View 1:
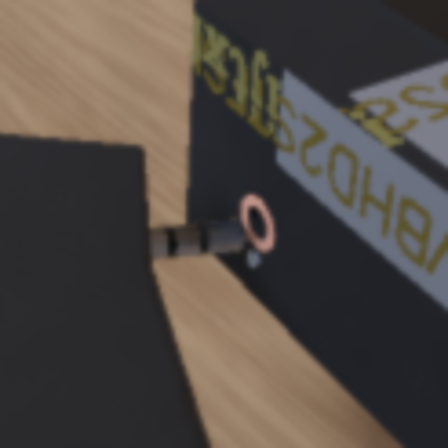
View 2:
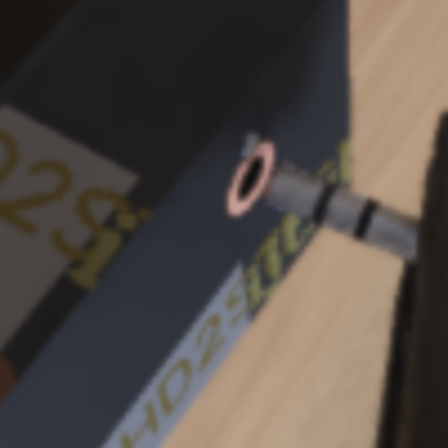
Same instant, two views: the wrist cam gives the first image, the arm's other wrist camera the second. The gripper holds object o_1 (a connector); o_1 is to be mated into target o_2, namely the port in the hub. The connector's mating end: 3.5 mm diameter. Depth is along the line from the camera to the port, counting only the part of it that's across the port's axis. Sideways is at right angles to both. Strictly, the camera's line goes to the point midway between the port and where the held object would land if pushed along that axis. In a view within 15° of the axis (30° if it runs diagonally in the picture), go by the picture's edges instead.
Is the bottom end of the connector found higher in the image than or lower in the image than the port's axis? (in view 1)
lower
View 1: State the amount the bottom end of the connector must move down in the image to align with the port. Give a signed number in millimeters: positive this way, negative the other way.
-1
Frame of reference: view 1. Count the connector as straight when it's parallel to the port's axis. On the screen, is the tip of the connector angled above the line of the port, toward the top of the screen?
No
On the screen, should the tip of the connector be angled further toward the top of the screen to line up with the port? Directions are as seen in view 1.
Yes
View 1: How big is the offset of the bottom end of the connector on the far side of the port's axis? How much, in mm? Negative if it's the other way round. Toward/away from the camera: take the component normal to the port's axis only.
1
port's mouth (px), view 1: (257, 223)
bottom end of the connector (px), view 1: (241, 234)
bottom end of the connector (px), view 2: (270, 181)
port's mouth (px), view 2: (250, 178)
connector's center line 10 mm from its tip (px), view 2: (388, 229)
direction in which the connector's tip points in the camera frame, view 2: [-0.92, -0.38, 0.09]
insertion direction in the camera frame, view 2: [-0.85, -0.45, 0.27]
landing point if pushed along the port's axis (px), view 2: (250, 170)
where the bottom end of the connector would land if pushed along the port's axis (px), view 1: (256, 229)
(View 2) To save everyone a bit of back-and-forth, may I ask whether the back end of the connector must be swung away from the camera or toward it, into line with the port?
Toward
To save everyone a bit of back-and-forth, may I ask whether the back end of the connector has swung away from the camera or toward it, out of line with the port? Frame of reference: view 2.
Away
